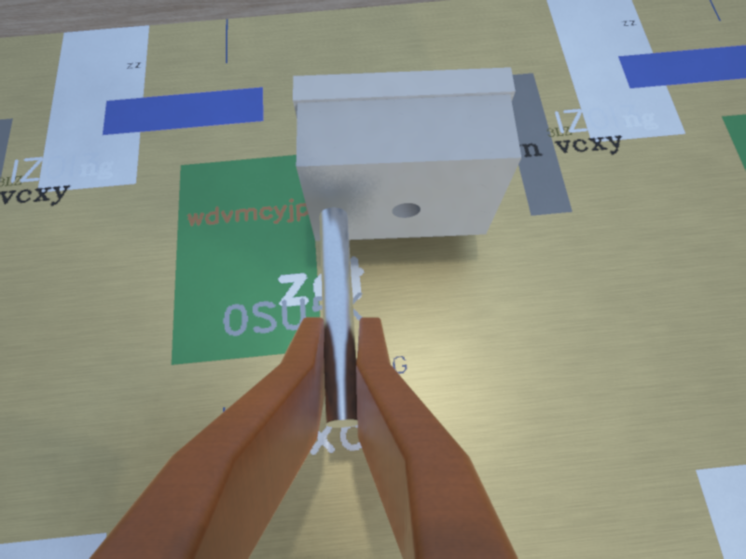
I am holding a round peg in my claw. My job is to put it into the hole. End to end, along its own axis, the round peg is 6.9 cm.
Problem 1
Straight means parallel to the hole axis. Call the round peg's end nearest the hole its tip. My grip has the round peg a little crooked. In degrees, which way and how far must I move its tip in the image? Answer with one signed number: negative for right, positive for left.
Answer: -2°
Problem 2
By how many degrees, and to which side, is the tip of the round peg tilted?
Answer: 2° to the left
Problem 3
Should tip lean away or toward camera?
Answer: toward
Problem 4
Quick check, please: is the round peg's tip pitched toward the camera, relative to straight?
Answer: No
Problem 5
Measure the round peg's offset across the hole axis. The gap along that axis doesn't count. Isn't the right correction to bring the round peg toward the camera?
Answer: No
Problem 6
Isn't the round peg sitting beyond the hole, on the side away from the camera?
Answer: No
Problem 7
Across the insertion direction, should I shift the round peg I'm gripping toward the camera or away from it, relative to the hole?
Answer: I should shift it away from the camera.
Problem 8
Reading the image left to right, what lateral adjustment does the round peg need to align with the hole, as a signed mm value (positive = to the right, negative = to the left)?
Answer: +25.5 mm
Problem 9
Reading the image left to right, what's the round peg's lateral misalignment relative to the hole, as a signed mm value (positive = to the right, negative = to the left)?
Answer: -25.5 mm
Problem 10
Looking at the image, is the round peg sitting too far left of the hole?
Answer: Yes
